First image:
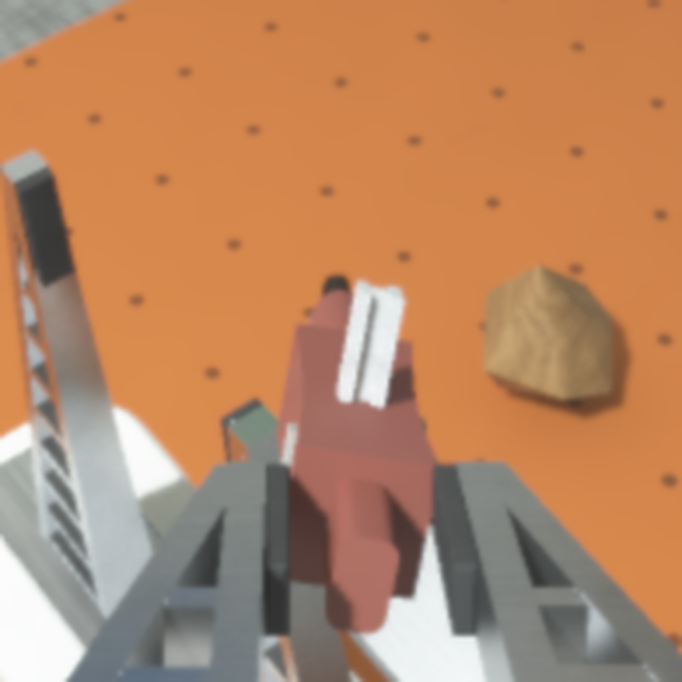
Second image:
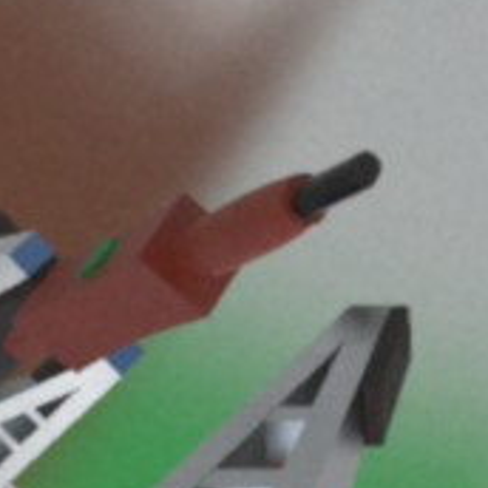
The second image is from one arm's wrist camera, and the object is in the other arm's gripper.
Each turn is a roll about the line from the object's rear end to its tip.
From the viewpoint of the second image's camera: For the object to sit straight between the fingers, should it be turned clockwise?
yes
